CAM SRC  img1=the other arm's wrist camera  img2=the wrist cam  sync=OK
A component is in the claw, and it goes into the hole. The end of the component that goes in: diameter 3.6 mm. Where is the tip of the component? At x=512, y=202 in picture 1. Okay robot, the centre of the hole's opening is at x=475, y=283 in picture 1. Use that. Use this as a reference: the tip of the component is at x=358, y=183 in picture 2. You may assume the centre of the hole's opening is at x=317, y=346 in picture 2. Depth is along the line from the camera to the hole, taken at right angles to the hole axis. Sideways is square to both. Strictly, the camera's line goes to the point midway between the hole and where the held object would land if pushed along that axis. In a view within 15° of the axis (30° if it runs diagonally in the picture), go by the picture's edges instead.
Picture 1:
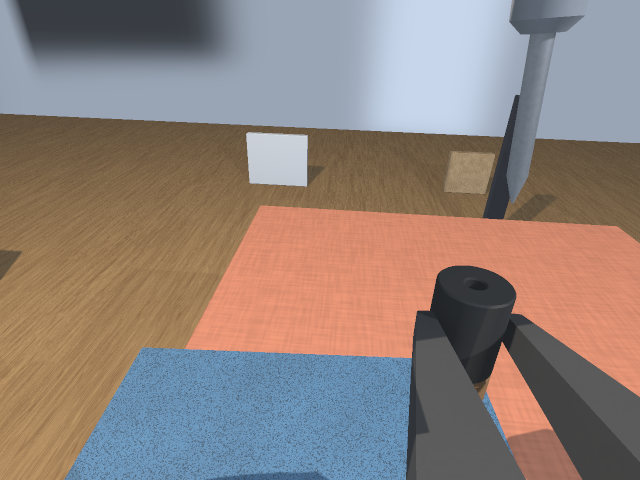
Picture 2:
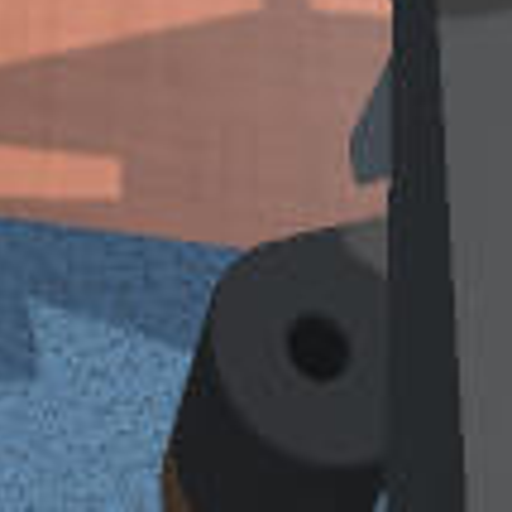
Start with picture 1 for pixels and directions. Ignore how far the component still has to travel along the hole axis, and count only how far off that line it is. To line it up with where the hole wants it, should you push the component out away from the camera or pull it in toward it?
Pull in
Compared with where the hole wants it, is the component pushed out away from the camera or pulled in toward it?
Pushed out
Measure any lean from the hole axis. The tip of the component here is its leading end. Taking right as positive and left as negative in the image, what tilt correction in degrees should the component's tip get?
-5°
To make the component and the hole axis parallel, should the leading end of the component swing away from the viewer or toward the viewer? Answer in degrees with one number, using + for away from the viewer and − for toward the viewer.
-3
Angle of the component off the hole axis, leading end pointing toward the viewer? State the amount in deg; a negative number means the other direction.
-3
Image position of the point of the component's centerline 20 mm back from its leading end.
x=532, y=93
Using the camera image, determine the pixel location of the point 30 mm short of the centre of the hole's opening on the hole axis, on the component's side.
x=512, y=144
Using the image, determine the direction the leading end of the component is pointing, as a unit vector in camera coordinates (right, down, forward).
[0.07, 0.88, 0.46]
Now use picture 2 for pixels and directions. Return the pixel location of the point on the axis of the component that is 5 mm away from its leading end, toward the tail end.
x=374, y=154
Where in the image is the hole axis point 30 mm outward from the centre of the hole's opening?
x=397, y=144
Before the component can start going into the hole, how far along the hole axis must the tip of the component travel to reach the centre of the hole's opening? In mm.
18.9 mm
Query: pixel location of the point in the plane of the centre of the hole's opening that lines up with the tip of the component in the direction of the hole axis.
x=312, y=305
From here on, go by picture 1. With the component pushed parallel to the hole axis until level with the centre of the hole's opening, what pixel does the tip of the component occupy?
x=489, y=284
